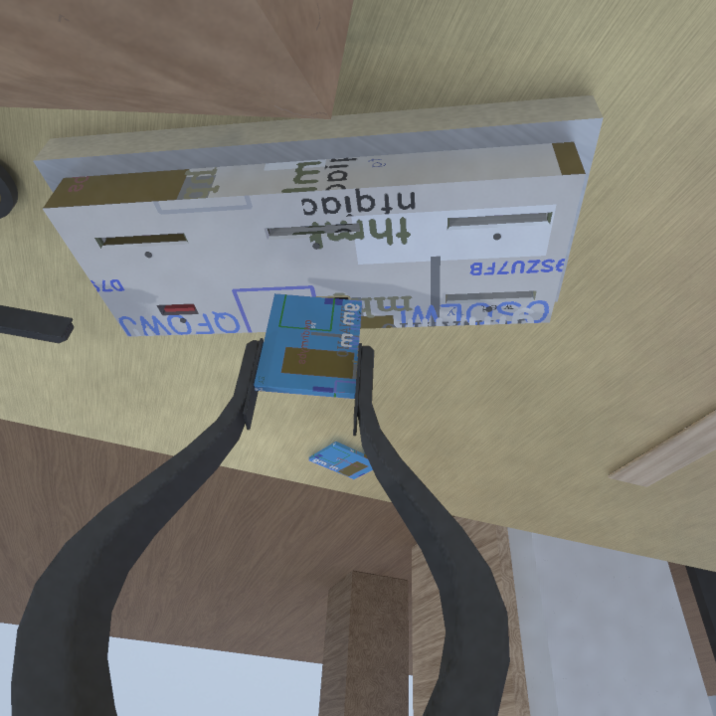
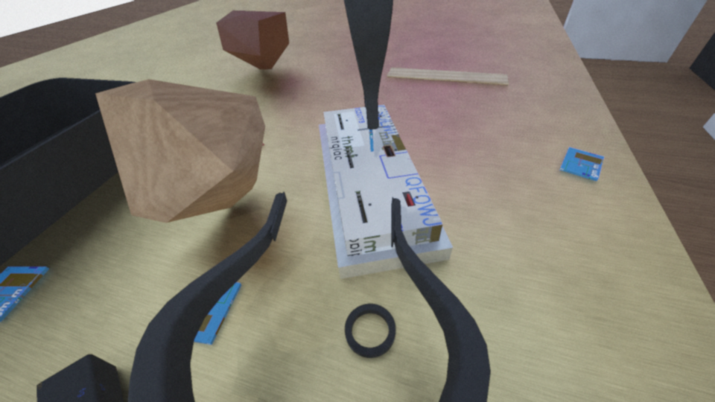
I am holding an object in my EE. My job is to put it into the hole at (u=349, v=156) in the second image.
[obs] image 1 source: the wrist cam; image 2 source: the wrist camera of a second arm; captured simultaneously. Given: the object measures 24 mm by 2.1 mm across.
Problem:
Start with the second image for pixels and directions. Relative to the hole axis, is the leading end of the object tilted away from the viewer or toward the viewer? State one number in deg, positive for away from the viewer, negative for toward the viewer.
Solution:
0
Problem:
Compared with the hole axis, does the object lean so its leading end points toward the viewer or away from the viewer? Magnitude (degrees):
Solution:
0°
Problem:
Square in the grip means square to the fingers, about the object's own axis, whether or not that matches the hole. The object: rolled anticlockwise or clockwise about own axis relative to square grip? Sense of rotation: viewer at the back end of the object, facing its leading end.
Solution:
Clockwise
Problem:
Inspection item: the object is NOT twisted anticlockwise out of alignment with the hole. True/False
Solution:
True
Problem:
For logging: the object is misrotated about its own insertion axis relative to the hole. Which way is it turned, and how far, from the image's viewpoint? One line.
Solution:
clockwise 10 degrees
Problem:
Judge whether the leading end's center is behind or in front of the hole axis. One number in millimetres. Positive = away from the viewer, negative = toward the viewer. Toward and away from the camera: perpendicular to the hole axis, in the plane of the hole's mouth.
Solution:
1.9
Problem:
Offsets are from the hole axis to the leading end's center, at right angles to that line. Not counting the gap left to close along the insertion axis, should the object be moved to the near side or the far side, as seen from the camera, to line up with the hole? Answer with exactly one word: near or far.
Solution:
near
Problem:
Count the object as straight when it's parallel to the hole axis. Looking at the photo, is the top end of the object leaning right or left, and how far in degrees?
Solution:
Left, 2°
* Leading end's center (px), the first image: (318, 299)
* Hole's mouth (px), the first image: (313, 231)
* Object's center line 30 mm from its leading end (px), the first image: (305, 385)
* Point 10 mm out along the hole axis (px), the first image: (309, 256)
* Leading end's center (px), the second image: (371, 141)
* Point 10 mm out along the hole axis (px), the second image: (348, 144)
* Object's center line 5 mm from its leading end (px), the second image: (371, 134)
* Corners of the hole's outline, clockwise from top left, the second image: (345, 146), (348, 146), (354, 167), (350, 167)
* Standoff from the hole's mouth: 9.9 mm
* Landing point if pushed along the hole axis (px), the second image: (372, 153)
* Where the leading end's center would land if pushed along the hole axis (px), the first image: (321, 274)
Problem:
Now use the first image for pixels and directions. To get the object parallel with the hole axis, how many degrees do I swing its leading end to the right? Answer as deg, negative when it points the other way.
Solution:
0
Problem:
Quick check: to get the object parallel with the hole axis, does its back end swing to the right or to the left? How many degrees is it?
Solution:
0°
